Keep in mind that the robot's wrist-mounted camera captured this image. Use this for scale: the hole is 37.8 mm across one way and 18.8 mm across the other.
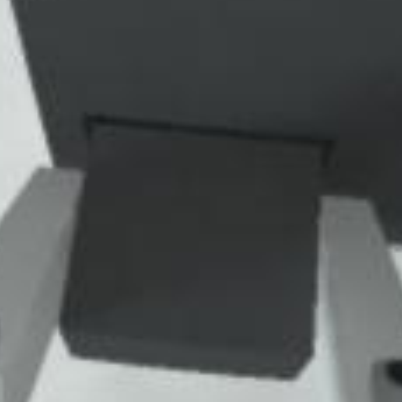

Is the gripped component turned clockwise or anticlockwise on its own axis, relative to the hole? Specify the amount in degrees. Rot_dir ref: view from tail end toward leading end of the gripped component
0°
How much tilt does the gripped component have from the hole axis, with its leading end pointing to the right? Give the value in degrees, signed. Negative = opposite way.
0
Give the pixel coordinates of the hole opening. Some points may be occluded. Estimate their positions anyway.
(206, 158)
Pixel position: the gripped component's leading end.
(205, 159)
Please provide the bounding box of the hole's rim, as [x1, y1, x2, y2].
[91, 119, 325, 191]
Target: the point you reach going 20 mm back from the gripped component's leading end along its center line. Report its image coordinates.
(193, 270)
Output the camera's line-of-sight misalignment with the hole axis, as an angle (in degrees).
63
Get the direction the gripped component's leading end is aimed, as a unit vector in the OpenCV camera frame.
[0.11, -0.84, 0.53]
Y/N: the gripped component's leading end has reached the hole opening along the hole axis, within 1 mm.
Yes
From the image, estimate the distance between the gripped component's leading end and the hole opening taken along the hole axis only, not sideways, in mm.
0.2
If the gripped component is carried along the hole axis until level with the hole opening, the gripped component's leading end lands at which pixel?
(205, 158)
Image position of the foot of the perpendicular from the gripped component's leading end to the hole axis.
(205, 159)
